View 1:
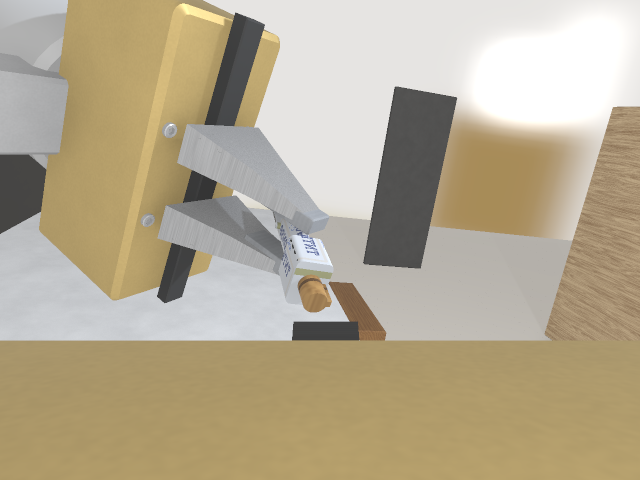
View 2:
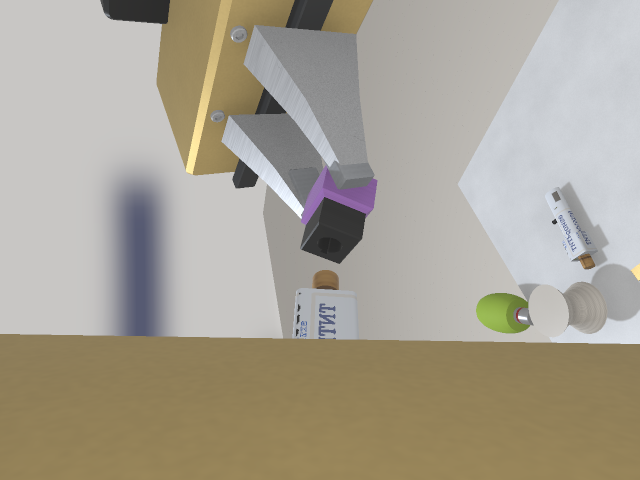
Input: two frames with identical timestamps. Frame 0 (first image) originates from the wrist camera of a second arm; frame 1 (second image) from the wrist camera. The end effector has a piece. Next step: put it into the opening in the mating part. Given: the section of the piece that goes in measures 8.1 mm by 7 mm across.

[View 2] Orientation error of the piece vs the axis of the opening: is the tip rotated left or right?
left

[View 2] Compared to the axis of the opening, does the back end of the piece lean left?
no

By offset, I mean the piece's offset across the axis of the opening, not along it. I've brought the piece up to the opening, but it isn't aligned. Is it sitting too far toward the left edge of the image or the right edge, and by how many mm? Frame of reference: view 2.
The right edge, 0.8 mm

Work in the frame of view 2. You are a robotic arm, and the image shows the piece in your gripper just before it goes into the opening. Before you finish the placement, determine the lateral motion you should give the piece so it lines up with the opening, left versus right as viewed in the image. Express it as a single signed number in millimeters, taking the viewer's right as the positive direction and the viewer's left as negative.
-0.8 mm

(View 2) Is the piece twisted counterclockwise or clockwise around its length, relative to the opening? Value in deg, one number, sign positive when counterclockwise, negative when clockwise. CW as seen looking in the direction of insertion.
19

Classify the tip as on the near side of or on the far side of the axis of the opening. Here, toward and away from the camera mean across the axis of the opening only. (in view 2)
near side

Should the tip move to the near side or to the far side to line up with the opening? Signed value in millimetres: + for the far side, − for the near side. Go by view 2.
2.6

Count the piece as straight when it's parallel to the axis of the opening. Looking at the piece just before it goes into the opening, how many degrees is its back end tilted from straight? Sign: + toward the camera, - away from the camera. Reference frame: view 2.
+12°
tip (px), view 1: (315, 303)
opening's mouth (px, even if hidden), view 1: (325, 338)
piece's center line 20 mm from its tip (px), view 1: (302, 262)
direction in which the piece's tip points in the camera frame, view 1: [0.23, 0.50, -0.84]
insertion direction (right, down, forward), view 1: [0.00, 0.58, -0.82]
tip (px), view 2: (325, 278)
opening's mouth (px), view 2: (329, 245)
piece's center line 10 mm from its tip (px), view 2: (325, 308)
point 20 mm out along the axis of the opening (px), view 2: (317, 307)
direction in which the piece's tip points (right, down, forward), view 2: [0.01, -0.68, 0.74]
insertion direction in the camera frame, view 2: [0.17, -0.79, 0.59]
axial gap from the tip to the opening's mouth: 12.6 mm
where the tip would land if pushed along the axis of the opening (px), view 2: (333, 240)
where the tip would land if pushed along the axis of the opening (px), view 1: (314, 338)

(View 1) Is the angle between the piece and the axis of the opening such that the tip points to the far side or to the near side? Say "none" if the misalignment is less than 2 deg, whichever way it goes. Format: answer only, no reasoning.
near side

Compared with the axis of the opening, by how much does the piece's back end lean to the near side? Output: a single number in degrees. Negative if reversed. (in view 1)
-4
